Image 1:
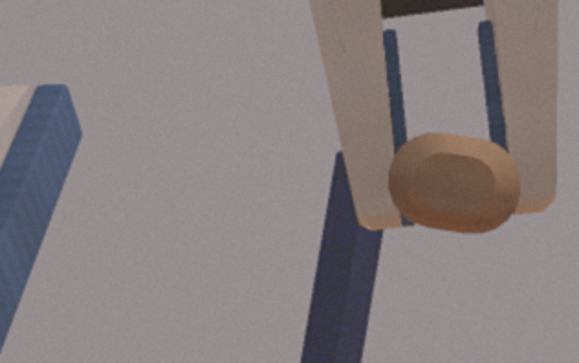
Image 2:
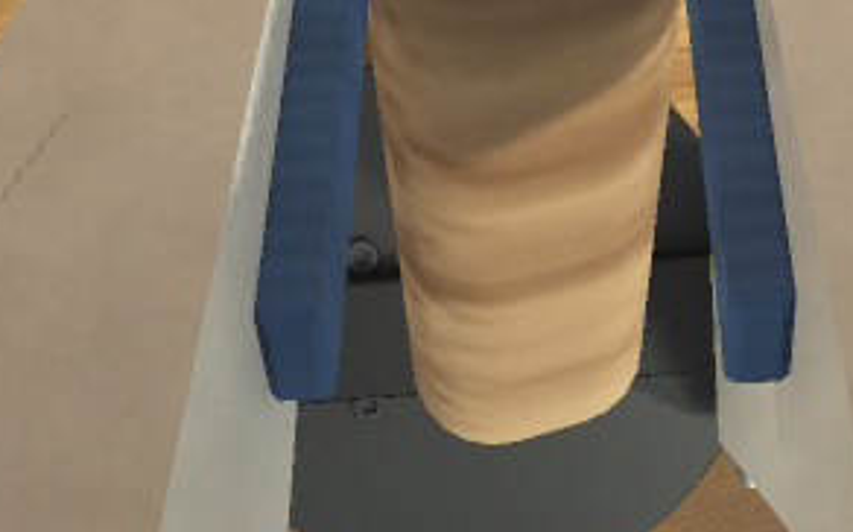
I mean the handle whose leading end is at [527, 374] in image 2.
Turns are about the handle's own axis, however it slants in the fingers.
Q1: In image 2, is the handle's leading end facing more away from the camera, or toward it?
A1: away
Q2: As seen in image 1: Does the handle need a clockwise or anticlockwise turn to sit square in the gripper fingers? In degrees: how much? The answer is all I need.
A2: anticlockwise, 15°
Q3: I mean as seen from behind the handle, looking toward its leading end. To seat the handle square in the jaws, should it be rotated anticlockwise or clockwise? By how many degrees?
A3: clockwise, 15°
